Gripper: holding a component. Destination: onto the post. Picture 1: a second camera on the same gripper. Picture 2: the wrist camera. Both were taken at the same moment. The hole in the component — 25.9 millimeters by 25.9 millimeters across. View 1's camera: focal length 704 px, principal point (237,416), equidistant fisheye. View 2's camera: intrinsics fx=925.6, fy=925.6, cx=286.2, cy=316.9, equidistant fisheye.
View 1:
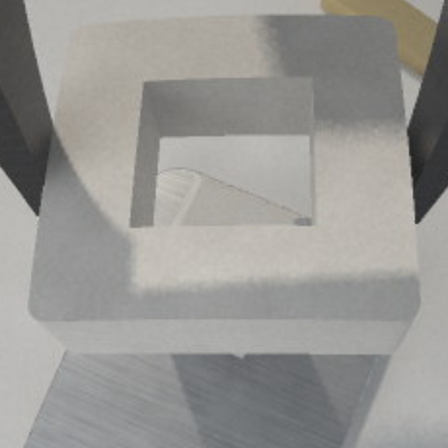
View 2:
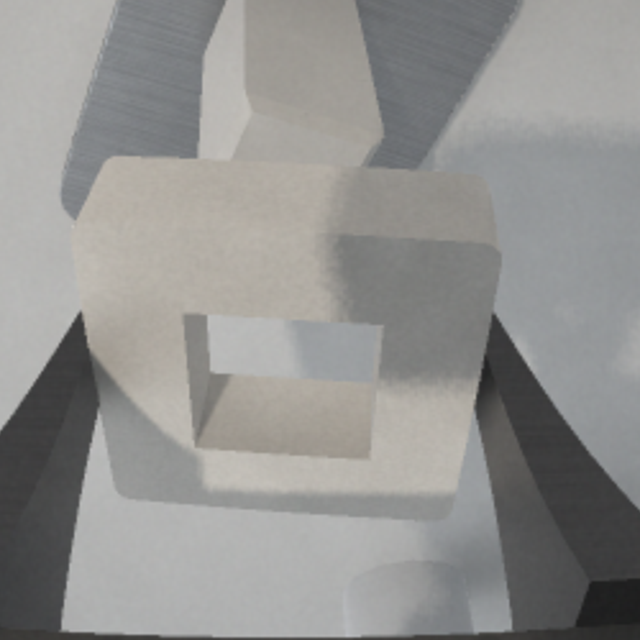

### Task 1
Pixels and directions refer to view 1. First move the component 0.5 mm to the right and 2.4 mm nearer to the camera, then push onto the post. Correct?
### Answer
Not yet. That move goes the wrong way. Tilt the component's rear end 8° to the right and 6° nearer to the camera, pivoting on its leading end. Roll it 22° clockwise, as seen from its rear end. Shift the component 0.5 mm to the right and 2.4 mm further from the camera. Then slide it straight on.

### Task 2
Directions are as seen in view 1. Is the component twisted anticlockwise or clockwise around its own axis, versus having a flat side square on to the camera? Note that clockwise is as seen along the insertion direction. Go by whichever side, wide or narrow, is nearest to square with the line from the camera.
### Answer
clockwise
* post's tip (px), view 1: (228,242)
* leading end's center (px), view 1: (232,200)
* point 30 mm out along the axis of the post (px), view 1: (237,188)
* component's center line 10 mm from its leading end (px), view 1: (228,169)
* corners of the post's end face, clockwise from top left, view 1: (202,180), (294,218), (256,308), (160,267)
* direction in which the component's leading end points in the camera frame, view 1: [0.06, 0.19, 0.98]
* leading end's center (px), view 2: (291,315)
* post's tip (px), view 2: (288,177)
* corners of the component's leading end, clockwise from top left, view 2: (100,154), (492,174), (445,445), (136,424)
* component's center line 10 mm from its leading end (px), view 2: (285,360)
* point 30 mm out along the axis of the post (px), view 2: (297,302)
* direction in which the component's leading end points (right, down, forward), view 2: [0.09, -0.64, 0.77]
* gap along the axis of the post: 30.5 mm
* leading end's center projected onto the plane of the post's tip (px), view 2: (283,188)
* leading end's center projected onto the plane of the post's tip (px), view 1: (224,252)

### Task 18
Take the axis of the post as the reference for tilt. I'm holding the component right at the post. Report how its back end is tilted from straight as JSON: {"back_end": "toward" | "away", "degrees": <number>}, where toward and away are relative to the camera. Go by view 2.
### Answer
{"back_end": "toward", "degrees": 8}

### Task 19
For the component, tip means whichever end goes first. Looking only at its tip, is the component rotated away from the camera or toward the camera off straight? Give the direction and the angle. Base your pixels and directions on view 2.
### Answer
Away from the camera, 8°
